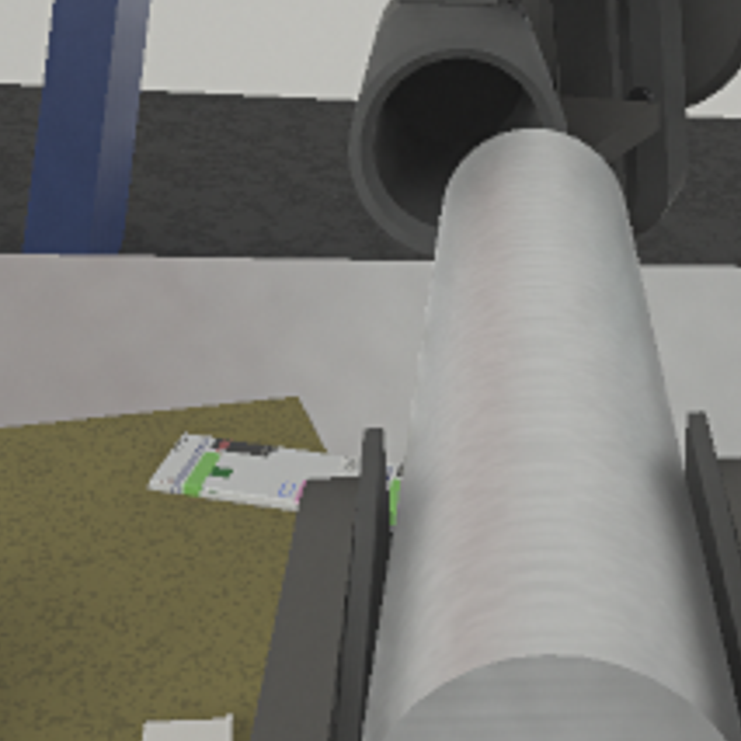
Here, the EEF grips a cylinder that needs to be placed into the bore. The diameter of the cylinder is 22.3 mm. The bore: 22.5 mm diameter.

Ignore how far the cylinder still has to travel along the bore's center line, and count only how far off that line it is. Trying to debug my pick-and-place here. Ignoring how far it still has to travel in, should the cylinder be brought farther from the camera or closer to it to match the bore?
Closer

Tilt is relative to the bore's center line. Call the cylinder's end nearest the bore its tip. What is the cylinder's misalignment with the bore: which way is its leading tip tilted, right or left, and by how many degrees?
Right, 4 degrees

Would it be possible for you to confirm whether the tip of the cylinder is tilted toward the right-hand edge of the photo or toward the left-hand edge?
It is tilted toward the right-hand edge.

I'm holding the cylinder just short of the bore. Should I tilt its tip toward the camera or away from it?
Away from the camera.

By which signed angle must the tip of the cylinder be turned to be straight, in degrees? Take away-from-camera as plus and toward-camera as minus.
+3°

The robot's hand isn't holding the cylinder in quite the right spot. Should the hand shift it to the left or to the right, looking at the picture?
It should shift it to the left.

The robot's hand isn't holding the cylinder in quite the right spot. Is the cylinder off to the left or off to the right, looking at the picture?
It's off to the right.

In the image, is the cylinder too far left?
No
